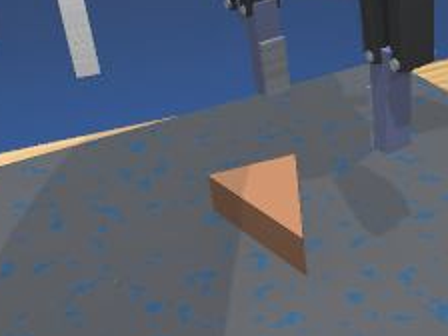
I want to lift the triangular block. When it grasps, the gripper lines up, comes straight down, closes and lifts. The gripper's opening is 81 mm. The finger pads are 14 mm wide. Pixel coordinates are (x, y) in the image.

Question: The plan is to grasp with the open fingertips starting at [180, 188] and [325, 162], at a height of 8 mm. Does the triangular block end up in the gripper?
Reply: No.
